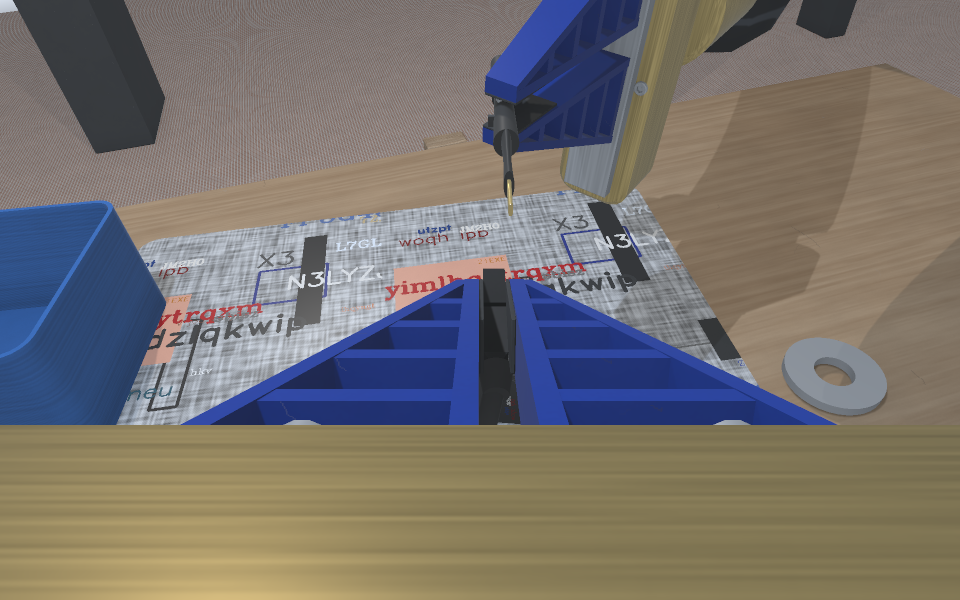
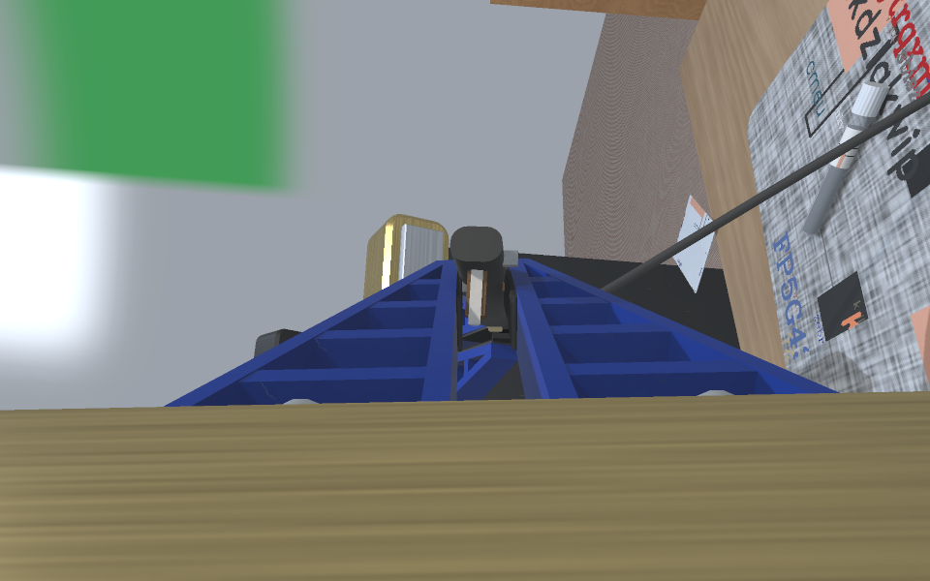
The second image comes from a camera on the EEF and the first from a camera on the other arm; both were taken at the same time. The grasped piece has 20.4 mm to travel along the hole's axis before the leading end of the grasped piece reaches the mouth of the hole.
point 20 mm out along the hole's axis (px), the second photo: (508, 315)
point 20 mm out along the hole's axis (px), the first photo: (492, 223)

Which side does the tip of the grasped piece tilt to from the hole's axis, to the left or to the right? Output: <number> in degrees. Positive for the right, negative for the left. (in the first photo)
0

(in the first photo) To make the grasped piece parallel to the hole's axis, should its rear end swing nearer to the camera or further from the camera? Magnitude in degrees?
further, 5 deg

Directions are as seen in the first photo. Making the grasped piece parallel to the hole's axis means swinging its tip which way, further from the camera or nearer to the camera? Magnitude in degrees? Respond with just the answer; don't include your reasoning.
nearer, 5 deg
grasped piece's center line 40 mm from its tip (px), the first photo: (504, 113)
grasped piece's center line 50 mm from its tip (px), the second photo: (482, 270)
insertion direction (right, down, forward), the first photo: [0.00, 0.71, -0.71]
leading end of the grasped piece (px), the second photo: (495, 329)
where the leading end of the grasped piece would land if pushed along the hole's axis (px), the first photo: (514, 268)
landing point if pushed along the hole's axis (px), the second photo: (492, 344)
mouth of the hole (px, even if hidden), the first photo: (493, 281)
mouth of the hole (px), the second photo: (505, 331)
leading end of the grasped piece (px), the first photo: (510, 210)
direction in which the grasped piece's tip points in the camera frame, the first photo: [0.01, 0.77, -0.64]

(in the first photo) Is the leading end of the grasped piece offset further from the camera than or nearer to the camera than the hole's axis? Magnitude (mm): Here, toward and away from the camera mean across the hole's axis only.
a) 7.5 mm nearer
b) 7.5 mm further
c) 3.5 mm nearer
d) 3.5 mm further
c
